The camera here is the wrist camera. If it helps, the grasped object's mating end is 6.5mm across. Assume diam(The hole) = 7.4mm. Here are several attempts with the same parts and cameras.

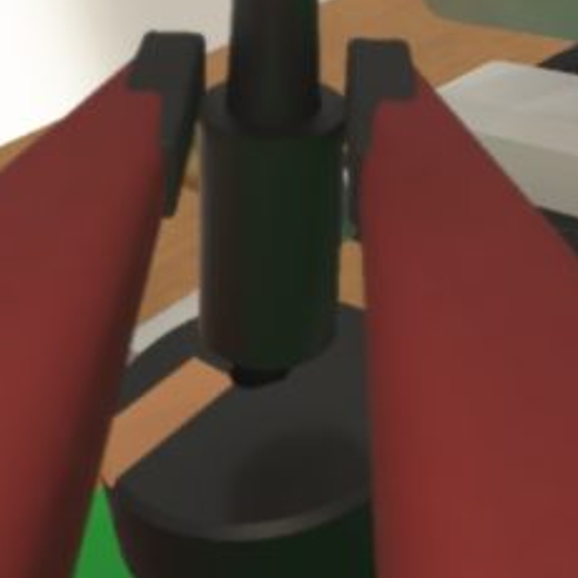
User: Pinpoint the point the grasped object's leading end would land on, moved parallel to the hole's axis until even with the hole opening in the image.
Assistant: [275, 417]

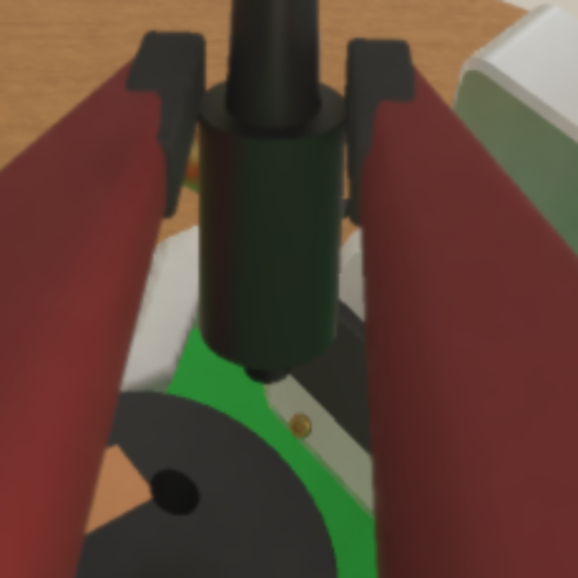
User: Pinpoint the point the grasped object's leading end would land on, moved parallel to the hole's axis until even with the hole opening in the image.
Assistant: [206, 482]

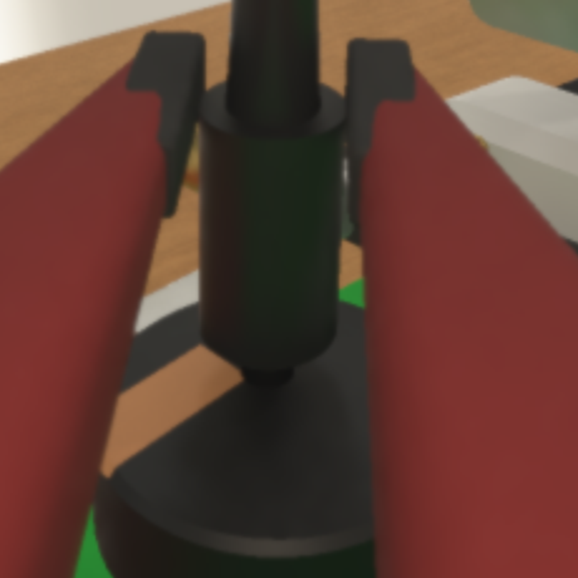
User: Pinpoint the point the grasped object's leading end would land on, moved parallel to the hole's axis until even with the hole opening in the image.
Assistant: [267, 369]

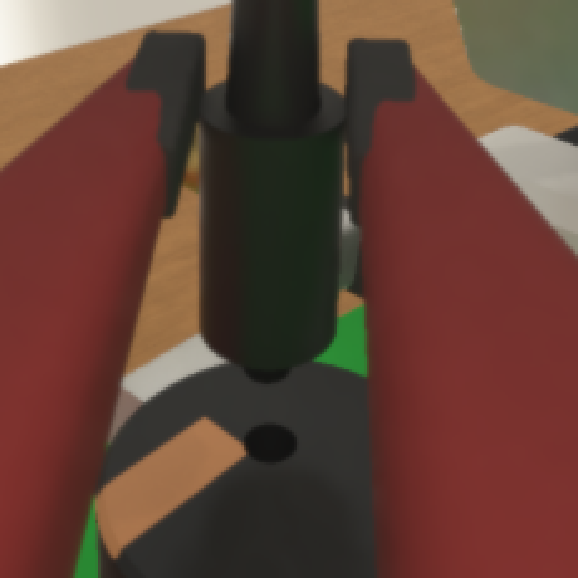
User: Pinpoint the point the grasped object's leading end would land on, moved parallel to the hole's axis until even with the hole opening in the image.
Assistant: [265, 436]

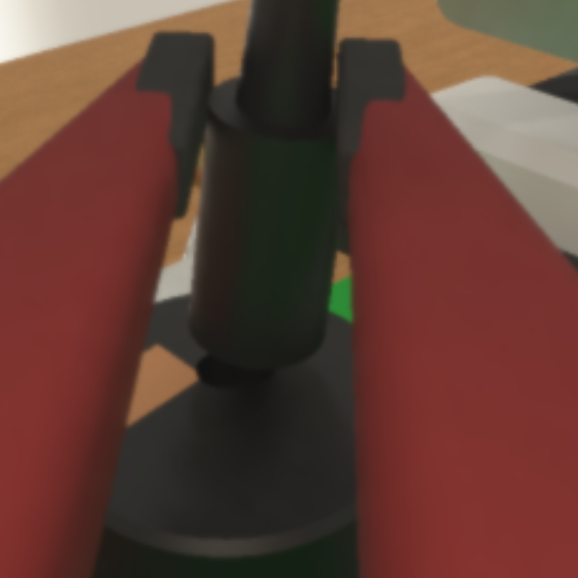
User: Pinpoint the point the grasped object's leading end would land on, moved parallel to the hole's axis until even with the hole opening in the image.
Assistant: [251, 370]

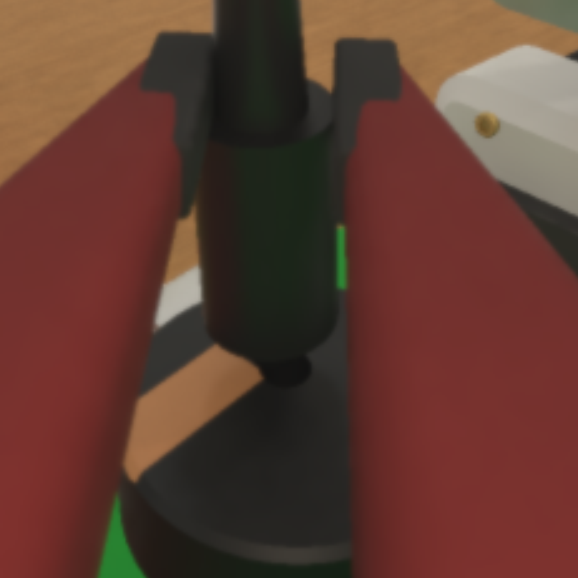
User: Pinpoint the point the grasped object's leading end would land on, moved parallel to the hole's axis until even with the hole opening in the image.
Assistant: [272, 366]

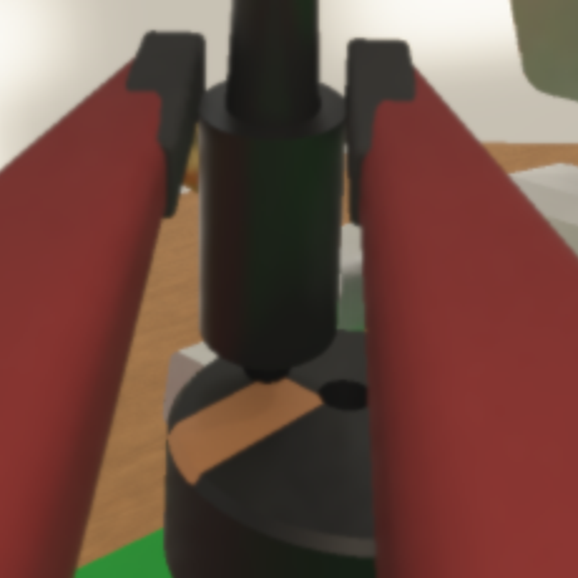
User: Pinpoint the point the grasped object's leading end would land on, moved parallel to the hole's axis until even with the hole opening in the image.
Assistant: [266, 374]

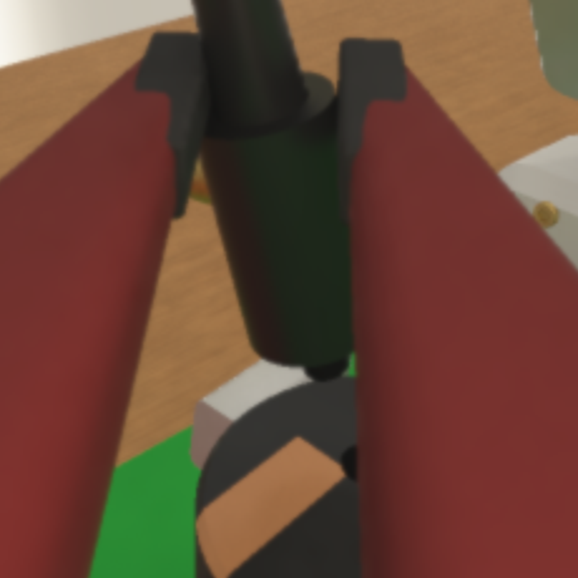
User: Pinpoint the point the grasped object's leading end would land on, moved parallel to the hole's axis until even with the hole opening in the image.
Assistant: [323, 443]
